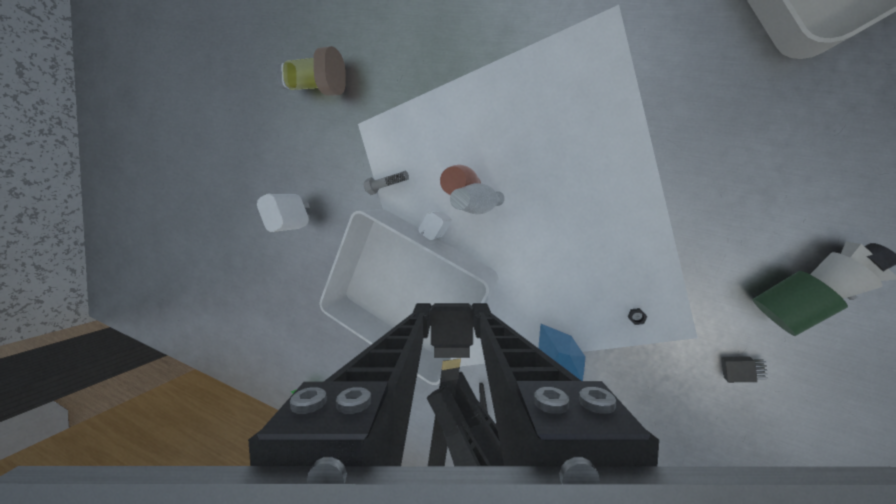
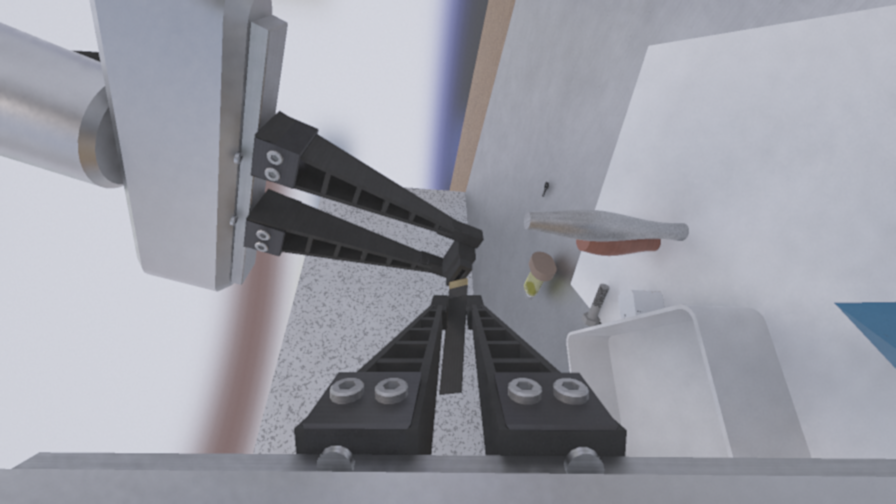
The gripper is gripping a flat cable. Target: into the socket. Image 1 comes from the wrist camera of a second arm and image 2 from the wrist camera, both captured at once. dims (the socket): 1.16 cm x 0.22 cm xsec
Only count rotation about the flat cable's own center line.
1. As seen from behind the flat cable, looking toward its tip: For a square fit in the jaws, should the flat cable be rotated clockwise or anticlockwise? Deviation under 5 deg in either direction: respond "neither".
Clockwise
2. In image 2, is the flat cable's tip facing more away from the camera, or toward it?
Away
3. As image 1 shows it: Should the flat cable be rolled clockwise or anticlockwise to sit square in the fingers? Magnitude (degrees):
27 deg anticlockwise
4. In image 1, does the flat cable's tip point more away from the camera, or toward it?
Toward
